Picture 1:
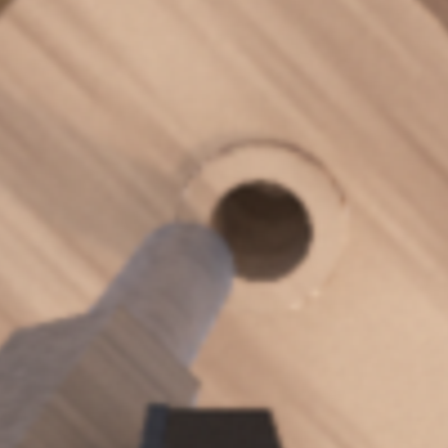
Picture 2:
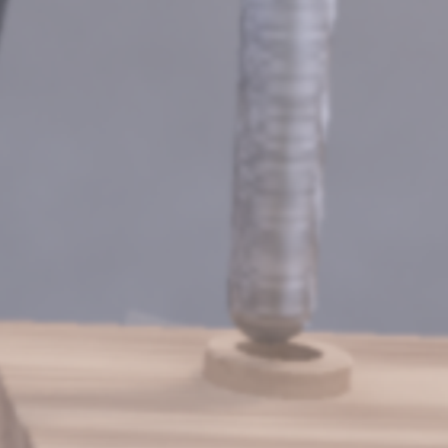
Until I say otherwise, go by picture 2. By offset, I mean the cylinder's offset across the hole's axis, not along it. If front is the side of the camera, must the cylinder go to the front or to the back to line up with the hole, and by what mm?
To the back, 6.6 mm.

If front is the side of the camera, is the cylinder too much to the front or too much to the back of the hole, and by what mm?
Too much to the front, 6.6 mm.

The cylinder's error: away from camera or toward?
Toward the camera.

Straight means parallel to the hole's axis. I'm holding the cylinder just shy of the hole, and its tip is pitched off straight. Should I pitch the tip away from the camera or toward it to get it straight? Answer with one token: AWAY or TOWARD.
TOWARD

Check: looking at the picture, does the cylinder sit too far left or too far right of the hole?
Too far left

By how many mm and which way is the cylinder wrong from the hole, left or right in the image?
1.2 mm left

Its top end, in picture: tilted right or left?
left

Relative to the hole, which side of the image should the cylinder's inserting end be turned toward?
Left

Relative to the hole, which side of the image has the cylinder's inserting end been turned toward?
Right
